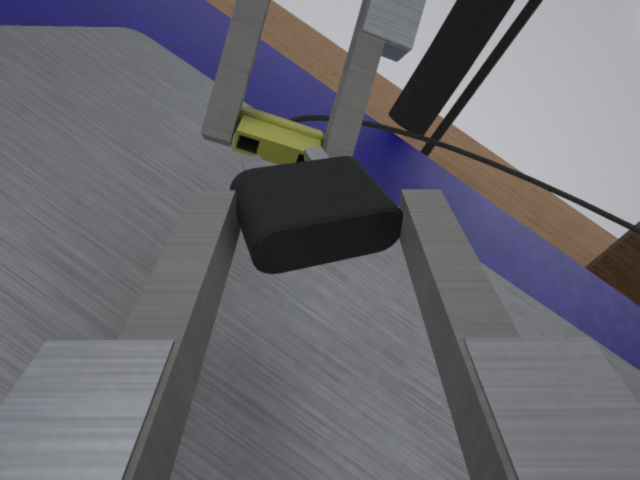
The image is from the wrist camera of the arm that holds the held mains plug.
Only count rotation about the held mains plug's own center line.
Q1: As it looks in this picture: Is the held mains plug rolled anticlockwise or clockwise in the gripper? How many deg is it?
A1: Clockwise, 3°
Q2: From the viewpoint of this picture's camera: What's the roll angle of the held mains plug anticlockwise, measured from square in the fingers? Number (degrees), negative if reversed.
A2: -3
